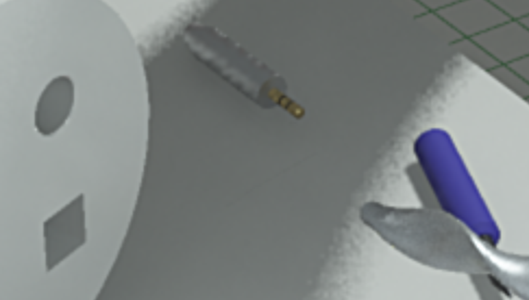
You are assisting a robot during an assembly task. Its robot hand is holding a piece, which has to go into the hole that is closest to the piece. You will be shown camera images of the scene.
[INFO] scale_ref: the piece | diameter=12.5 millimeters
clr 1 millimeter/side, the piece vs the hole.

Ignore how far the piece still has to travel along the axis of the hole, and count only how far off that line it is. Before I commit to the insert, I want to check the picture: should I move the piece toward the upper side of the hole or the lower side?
Move it toward the lower side in the picture.
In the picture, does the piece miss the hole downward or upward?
It misses upward in the picture.
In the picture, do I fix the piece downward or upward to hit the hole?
Fix it downward in the picture.
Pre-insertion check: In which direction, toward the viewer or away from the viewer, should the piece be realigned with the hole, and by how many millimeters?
Away from the viewer, 3 mm
